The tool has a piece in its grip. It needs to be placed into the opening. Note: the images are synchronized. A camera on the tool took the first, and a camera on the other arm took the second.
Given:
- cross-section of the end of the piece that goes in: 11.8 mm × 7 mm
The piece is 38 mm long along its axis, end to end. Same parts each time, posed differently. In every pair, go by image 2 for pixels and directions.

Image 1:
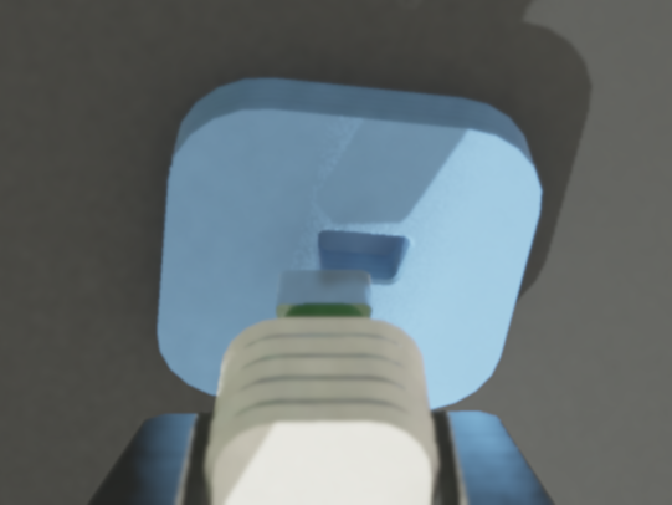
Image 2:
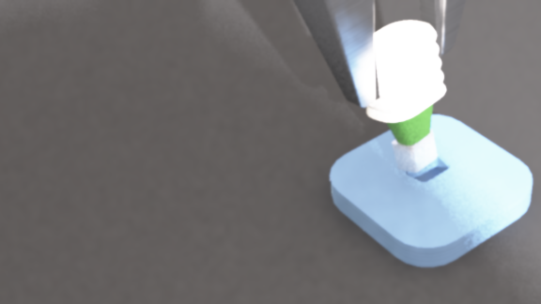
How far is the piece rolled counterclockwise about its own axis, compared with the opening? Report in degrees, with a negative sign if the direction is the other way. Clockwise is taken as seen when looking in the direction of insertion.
7
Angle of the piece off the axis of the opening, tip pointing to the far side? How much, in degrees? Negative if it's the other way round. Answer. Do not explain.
-7

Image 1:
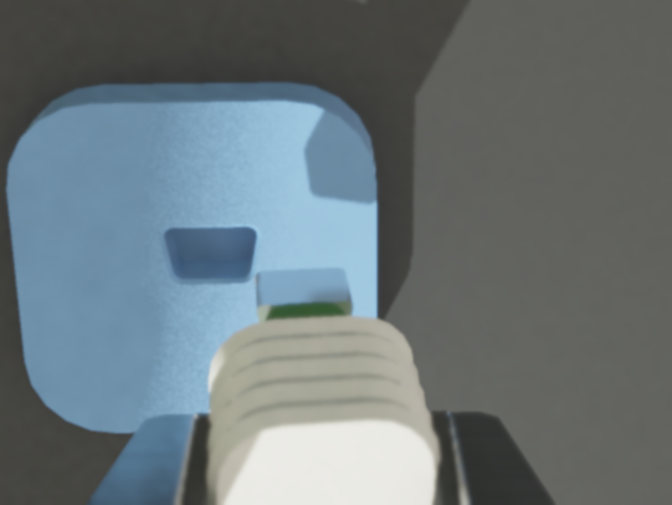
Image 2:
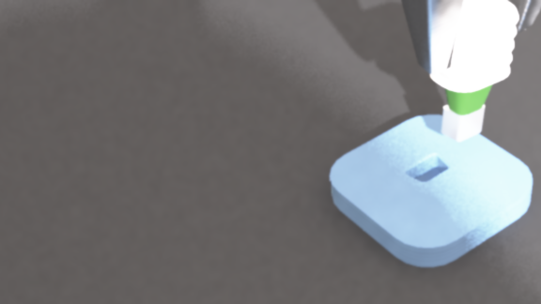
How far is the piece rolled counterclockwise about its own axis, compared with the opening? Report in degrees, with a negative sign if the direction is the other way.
-1
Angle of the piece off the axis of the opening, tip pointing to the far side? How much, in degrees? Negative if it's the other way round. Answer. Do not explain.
-3
